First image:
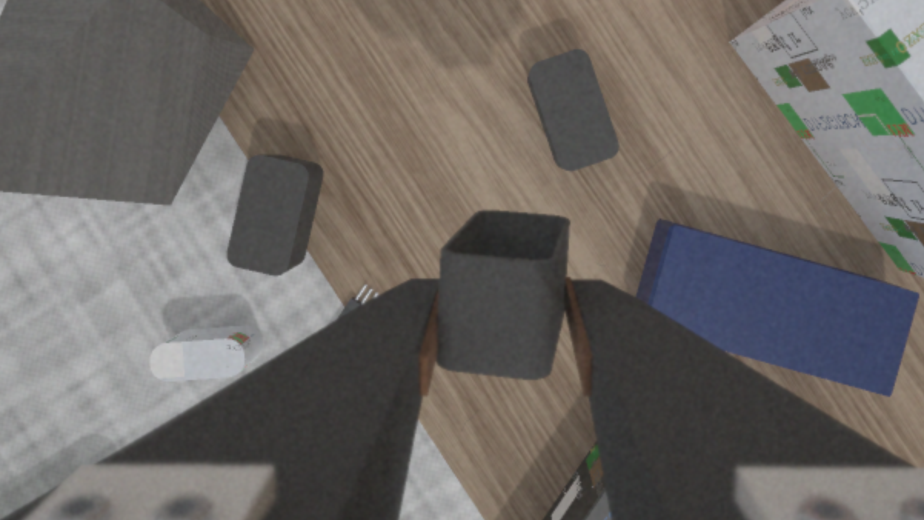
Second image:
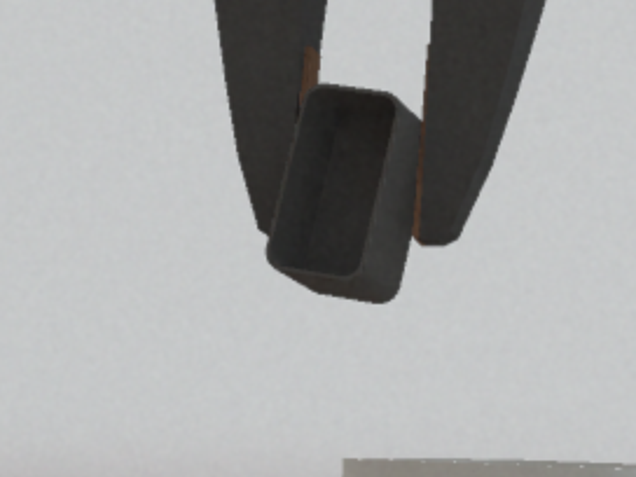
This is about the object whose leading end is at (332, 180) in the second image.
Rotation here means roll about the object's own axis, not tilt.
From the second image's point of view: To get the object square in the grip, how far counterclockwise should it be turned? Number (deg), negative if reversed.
9
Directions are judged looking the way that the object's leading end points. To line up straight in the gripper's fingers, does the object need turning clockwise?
Yes
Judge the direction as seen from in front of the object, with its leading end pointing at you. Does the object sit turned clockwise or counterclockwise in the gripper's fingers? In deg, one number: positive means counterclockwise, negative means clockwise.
-9
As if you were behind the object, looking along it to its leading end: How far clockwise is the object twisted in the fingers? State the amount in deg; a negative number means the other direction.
-9
